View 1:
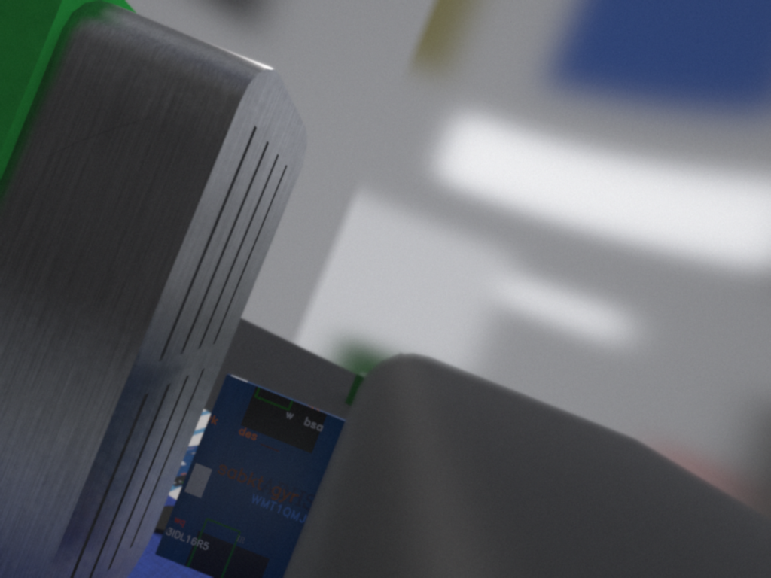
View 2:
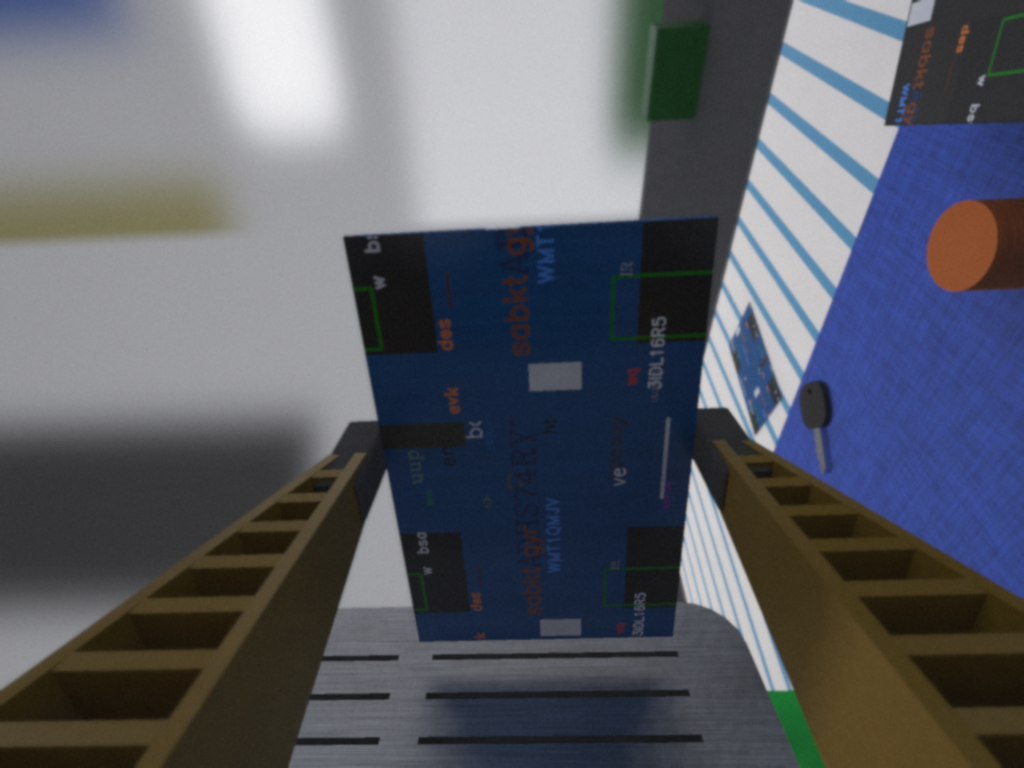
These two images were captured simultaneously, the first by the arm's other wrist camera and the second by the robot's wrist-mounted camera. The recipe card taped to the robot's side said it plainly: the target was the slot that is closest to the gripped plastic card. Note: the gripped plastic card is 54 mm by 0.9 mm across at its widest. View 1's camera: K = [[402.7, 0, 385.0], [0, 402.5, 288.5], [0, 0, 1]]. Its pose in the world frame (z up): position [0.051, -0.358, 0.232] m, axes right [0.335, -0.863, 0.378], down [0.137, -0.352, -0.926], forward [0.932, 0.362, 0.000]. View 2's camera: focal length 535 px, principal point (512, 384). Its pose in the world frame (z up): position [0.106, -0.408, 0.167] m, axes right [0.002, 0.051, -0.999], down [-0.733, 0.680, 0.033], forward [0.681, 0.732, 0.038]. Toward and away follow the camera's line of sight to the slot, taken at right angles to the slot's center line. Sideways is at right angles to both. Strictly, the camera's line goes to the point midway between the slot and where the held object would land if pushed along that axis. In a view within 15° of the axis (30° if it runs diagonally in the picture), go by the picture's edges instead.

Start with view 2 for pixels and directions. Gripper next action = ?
Move the gripped plastic card 1.9 mm right and 1.4 mm farther from the camera. Then slide it straight in.
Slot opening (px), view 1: (167, 458)
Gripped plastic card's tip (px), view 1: (191, 463)
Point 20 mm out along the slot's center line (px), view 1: (232, 484)
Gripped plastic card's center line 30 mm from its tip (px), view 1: (291, 503)
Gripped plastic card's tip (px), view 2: (544, 638)
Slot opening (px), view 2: (554, 655)
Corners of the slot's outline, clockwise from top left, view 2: (436, 654), (673, 650), (675, 656), (435, 660)
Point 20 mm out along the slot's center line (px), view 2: (553, 589)
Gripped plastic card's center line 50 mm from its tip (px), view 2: (536, 438)
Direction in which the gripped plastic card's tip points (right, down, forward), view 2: [0.06, 0.90, 0.44]
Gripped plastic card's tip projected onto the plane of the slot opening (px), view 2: (545, 661)
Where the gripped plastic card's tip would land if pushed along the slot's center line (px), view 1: (167, 453)
